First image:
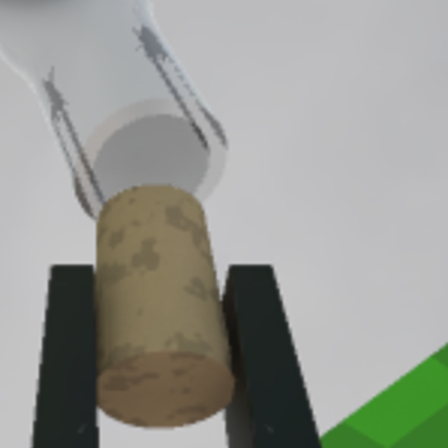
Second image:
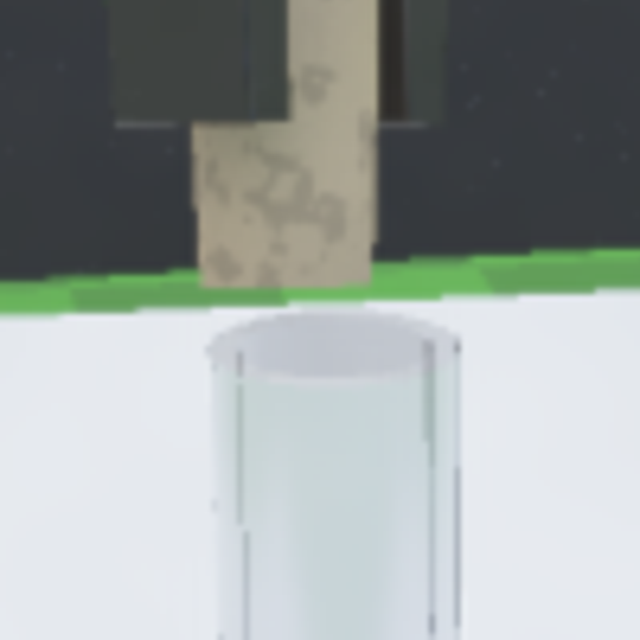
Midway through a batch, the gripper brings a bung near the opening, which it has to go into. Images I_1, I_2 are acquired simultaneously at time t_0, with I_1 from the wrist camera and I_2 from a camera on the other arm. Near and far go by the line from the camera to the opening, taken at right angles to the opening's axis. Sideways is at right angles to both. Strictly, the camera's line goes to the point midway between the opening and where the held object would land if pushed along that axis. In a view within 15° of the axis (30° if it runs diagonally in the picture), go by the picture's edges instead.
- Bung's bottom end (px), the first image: (150, 222)
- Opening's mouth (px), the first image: (151, 168)
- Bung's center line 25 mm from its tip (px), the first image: (163, 382)
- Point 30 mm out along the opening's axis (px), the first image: (229, 321)
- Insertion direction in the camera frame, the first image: [-0.22, -0.65, 0.73]
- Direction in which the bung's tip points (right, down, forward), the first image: [0.00, -0.79, 0.62]
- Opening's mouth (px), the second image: (334, 347)
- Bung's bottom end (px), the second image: (286, 286)
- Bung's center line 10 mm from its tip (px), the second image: (284, 166)
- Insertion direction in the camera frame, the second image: [0.02, 0.97, 0.23]
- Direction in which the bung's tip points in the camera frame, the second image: [0.02, 1.00, -0.04]
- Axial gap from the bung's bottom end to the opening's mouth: 4.0 mm
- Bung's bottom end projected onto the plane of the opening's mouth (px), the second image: (287, 332)
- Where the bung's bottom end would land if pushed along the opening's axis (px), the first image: (142, 205)
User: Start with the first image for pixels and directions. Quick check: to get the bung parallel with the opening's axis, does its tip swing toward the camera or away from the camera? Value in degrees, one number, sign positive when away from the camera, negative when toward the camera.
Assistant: 4
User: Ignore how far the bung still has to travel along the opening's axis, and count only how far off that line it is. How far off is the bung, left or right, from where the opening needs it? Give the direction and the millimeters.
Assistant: 3.2 mm left
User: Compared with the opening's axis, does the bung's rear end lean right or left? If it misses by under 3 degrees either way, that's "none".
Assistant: Left
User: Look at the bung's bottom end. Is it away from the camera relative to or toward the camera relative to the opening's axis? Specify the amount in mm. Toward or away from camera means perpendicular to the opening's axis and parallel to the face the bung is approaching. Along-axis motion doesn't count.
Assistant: Away, 4.9 mm
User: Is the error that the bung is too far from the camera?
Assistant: Yes
